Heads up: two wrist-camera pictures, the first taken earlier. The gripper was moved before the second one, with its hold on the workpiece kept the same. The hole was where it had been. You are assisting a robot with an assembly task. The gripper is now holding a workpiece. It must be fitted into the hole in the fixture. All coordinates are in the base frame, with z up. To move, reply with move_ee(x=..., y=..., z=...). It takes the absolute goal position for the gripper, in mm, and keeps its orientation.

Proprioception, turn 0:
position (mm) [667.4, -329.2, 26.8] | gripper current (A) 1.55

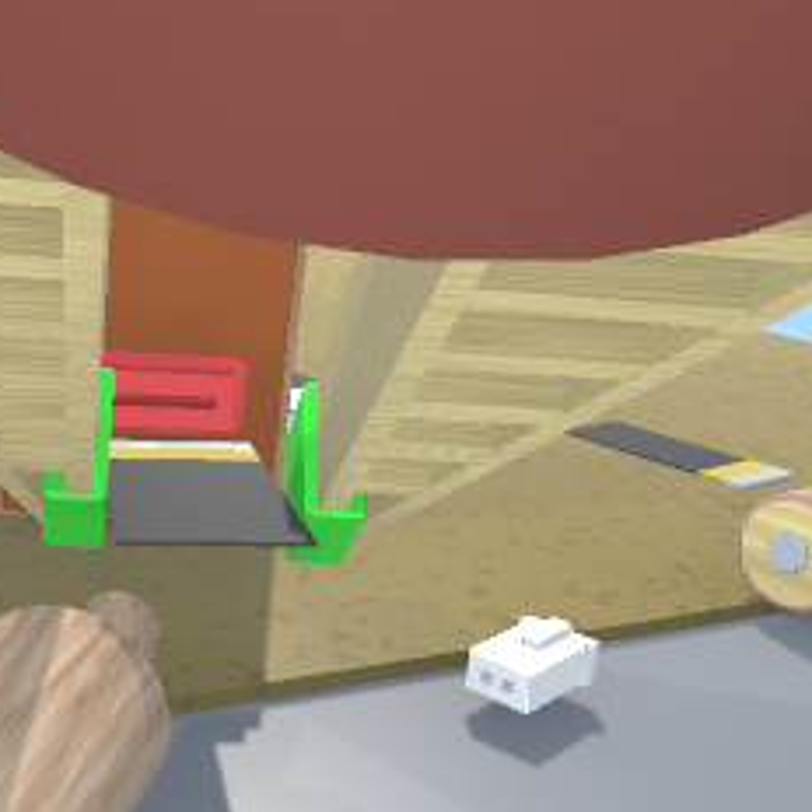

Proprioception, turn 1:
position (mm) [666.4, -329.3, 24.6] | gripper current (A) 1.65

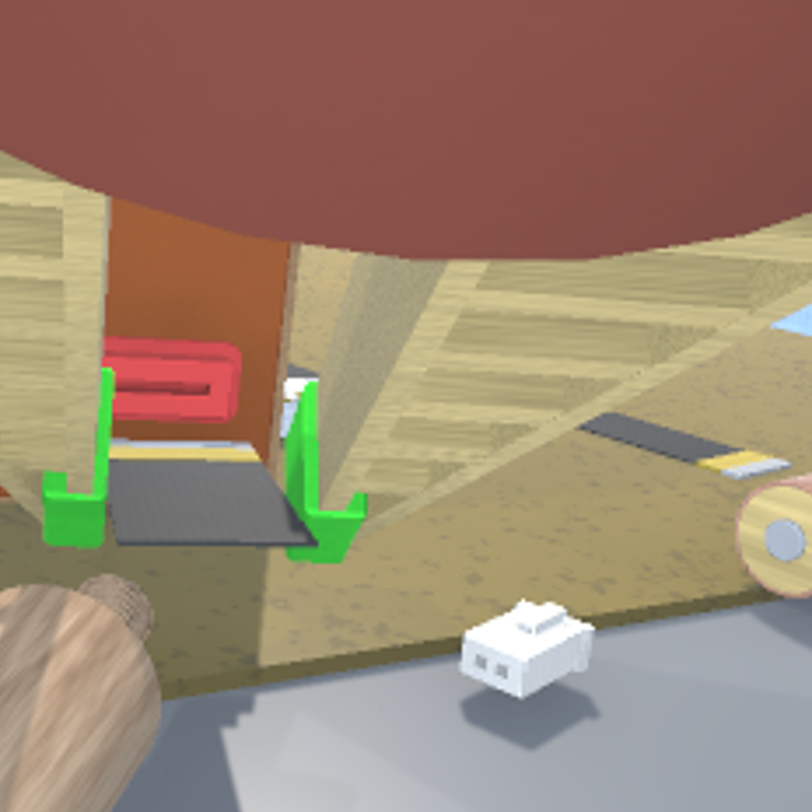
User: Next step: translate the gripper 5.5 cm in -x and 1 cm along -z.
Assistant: move_ee(x=611.4, y=-329.3, z=14.6)
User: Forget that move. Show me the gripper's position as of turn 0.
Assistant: [667.4, -329.2, 26.8]
